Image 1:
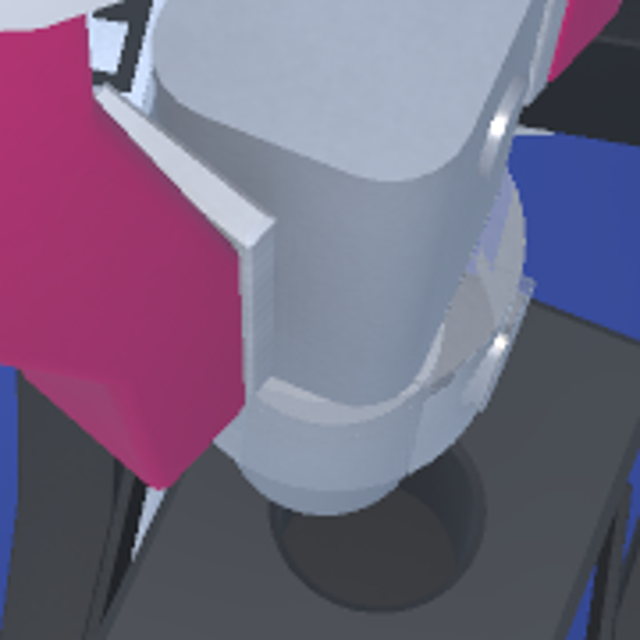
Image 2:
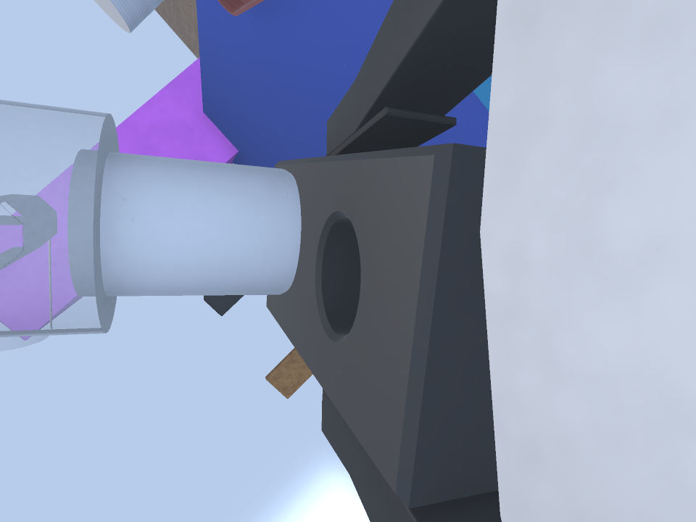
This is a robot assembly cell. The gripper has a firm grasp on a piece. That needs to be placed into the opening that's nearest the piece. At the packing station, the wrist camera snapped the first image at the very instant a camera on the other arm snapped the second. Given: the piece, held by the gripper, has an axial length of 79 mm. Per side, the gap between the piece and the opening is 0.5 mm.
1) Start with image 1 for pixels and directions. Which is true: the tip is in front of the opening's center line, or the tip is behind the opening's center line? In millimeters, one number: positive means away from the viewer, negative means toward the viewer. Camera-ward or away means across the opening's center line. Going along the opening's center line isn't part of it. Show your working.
Image 1: tip at x=323, y=424, opening at x=377, y=506
Image 2: tip at x=284, y=232, opening at x=334, y=276
Let g be the gap along the axis, d the offset away from image 1's camera, and s the offset to the right in image 1
s ≈ -6.0 mm
In image 1 it looks 6.5 mm out along the axis: 0.3 g + 0.95 d + 0.05 s = 6.5
In image 2 it looks 7.3 mm out along the axis: 0.94 g - 0.34 d - 0.02 s = 7.3
Solving: g = 9.2 mm, d = 4.3 mm
=> 4.3

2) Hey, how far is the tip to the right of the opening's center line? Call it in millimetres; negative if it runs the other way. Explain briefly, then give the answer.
Tip at x=323, y=424, opening at x=377, y=506
Gap along the axis ≈ 9.2 mm
Pushed straight in, it lands at x=320, y=455
Its miss has a component of 62.3 px to the left
Scale that way ≈ 10.46 px/mm
Offset = 62.3 / 10.46 = 6.0 mm
=> -6.0
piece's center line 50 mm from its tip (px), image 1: x=344, y=186
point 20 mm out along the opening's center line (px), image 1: x=389, y=438
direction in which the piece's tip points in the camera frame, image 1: [0.02, 0.41, 0.91]
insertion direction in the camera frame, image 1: [0.02, 0.41, 0.91]
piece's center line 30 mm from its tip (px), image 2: x=38, y=221
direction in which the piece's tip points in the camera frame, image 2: [0.93, 0.02, 0.37]
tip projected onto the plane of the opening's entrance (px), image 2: x=344, y=235

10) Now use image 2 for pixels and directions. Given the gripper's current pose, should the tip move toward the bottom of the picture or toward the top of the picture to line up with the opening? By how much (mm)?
down, 6.4 mm

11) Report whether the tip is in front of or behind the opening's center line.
in front

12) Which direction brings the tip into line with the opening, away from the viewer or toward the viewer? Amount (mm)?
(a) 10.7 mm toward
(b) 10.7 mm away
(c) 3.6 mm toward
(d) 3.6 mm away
d
